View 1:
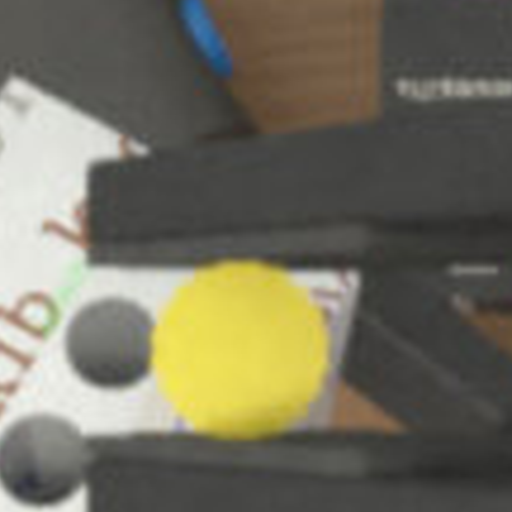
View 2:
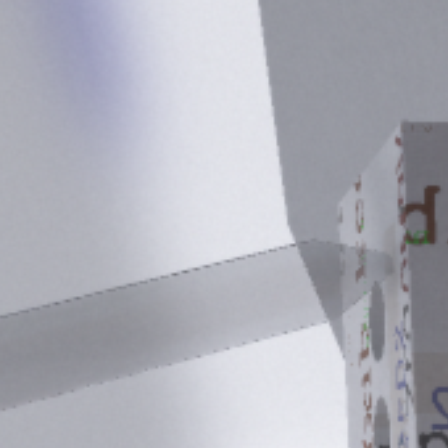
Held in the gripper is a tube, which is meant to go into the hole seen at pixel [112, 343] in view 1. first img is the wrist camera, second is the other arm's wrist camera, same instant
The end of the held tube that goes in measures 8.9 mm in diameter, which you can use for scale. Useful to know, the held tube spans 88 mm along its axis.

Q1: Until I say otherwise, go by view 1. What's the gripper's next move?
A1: Tilt the tube's back end 17 degrees away from the camera, pivoting on its tip. Shift the tube 11.6 mm left and 1.0 mm away from the camera. Then slide it straight in.
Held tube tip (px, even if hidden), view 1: (231, 350)
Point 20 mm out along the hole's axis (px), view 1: (107, 276)
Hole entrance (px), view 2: (377, 321)
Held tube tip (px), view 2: (389, 262)
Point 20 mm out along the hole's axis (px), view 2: (202, 323)
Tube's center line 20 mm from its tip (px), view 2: (215, 307)
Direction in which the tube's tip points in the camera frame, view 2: [0.86, -0.28, 0.42]
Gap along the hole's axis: 0.5 mm
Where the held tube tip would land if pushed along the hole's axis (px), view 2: (393, 262)
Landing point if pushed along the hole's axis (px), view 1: (231, 352)
